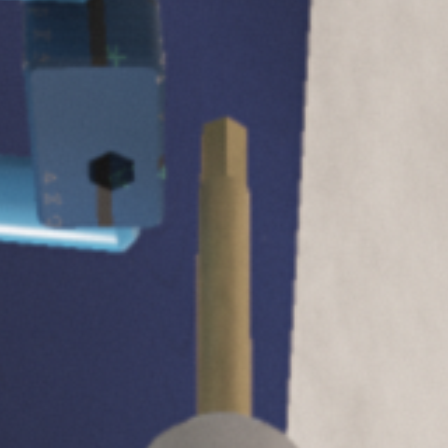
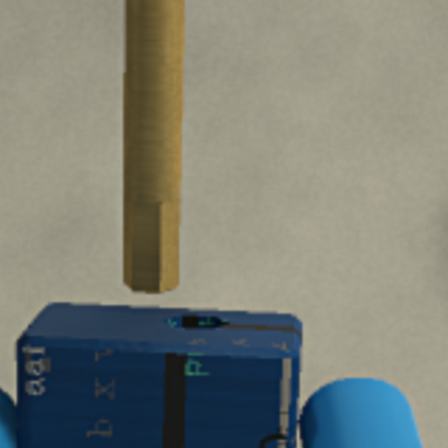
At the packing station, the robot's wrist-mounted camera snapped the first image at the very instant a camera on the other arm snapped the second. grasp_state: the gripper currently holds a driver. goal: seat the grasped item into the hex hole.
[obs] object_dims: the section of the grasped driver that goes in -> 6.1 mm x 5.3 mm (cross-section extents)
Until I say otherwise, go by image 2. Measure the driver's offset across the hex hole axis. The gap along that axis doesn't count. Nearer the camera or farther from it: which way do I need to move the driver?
Nearer the camera.

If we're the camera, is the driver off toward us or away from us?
away from us

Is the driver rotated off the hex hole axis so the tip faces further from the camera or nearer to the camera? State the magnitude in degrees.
4° further
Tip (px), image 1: (223, 134)
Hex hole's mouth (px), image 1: (111, 171)
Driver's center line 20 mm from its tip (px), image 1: (223, 256)
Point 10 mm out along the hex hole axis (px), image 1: (115, 231)
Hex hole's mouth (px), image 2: (196, 322)
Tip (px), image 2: (150, 287)
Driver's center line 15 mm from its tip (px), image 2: (152, 149)
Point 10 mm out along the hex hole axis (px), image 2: (199, 221)
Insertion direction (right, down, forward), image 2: [-0.03, 0.96, 0.29]
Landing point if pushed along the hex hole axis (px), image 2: (150, 290)
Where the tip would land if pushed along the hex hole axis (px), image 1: (223, 132)

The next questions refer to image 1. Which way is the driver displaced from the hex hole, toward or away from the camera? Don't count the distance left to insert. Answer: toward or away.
toward

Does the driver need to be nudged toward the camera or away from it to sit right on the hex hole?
Away from it
